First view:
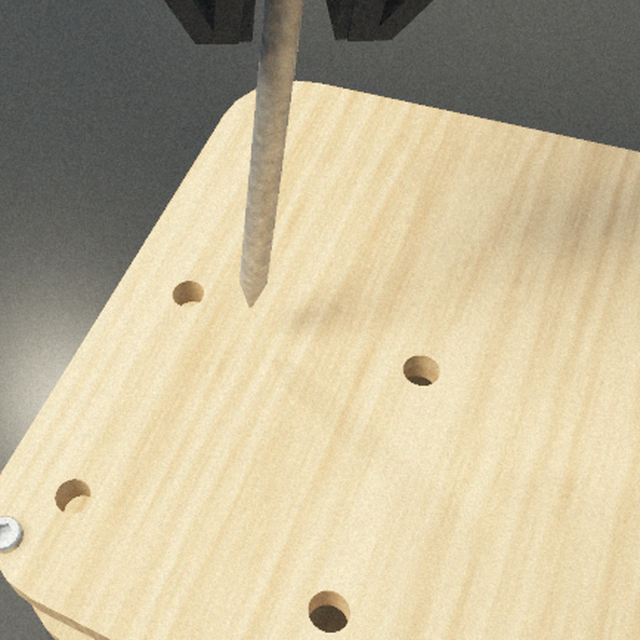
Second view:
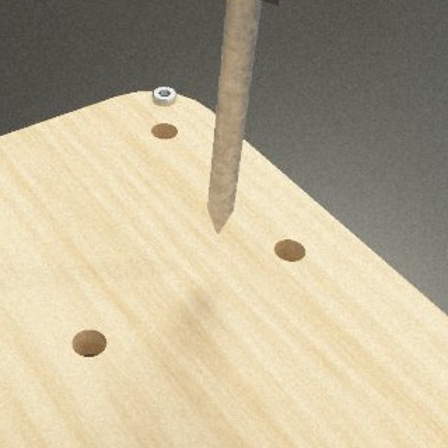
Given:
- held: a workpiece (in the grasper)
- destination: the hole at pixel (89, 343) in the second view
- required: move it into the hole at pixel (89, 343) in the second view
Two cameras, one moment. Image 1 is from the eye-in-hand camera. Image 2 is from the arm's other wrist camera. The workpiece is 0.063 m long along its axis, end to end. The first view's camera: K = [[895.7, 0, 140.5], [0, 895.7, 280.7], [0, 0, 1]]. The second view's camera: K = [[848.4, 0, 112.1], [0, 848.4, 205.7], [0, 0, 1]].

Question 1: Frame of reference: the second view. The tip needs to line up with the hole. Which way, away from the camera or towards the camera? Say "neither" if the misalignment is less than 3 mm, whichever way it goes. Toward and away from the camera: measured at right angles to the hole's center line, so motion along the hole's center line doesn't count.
Towards
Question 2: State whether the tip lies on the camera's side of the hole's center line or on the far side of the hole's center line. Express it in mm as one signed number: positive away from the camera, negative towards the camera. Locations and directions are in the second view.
16
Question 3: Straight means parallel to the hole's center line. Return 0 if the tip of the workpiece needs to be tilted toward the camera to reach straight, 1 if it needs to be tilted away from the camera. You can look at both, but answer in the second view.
0
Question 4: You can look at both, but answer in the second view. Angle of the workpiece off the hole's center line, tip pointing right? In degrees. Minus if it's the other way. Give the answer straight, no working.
1
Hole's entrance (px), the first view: [421, 370]
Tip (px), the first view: [250, 306]
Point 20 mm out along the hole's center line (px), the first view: [438, 284]
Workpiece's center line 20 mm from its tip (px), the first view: [261, 204]
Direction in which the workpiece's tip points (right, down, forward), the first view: [0.02, 0.64, 0.76]
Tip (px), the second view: [217, 232]
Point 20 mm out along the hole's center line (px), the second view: [85, 240]
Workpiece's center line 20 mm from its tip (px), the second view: [228, 135]
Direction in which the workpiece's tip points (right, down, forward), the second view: [0.02, 0.64, 0.76]
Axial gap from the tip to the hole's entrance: 7 mm
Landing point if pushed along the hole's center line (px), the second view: [214, 266]
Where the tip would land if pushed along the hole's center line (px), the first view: [253, 334]
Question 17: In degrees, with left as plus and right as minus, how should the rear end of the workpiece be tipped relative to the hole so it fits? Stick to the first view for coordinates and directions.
+7°
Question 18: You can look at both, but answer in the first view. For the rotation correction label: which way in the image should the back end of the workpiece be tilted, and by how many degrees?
Left, 7°
